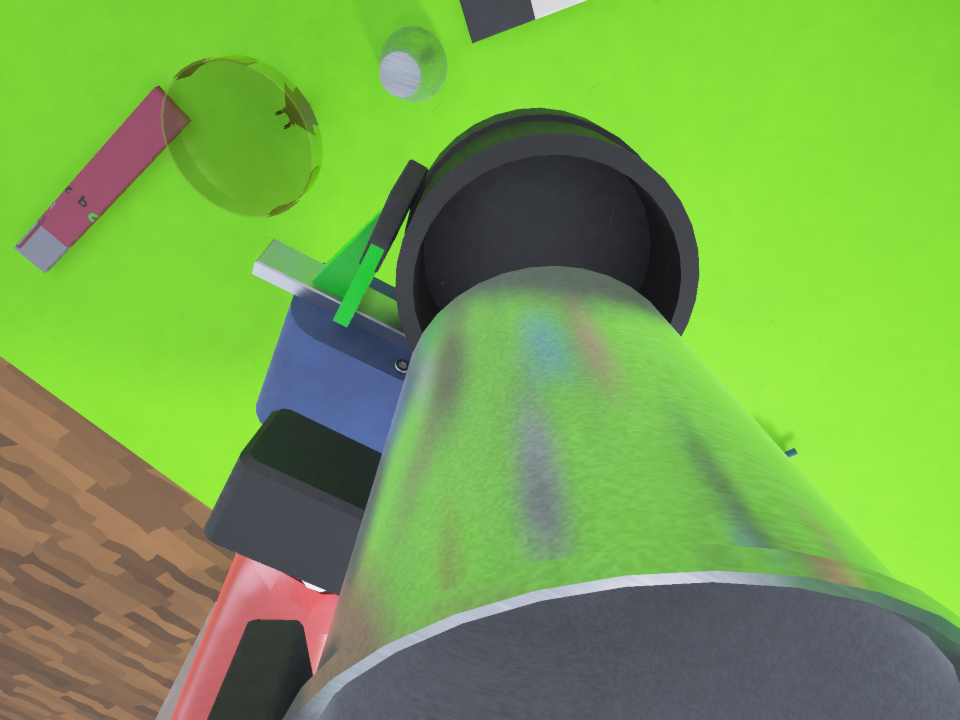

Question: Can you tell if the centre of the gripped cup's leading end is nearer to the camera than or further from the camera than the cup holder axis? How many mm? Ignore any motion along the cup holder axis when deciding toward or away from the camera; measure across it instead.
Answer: 7.4 mm further
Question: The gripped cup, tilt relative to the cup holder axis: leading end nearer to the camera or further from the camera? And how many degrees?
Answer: 2° nearer
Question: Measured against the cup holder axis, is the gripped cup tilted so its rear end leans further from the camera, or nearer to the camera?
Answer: Further
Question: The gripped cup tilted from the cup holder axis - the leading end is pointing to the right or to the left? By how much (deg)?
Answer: 1° left
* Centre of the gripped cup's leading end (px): (543, 396)
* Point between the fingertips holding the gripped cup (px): (604, 680)
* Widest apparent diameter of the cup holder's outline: 270 px
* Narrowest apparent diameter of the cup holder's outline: 248 px
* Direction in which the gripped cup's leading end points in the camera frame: [-0.02, -0.50, 0.87]
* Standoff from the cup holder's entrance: 29.7 mm
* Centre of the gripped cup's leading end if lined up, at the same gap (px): (562, 356)
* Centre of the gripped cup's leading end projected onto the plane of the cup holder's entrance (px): (531, 328)
